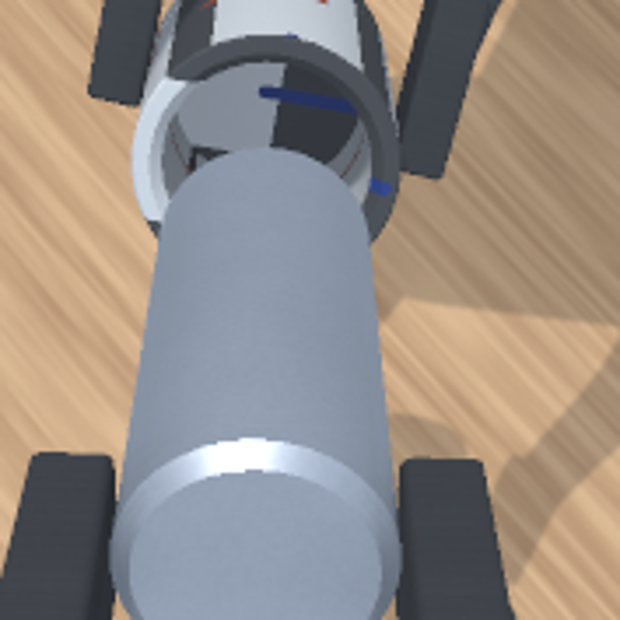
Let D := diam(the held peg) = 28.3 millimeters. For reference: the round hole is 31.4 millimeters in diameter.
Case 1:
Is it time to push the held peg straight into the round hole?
Yes. It's lined up and straight, so push it straight in.

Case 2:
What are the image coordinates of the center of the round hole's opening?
x=266, y=170

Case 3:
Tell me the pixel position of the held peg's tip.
x=264, y=242

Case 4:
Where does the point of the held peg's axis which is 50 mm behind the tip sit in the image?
x=259, y=432

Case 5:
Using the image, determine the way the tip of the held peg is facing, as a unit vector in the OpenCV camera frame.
[0.00, -0.57, 0.82]

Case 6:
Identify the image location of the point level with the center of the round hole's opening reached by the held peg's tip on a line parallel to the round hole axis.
x=266, y=170

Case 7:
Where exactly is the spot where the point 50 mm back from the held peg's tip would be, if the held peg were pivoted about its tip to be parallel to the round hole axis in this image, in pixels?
x=259, y=432
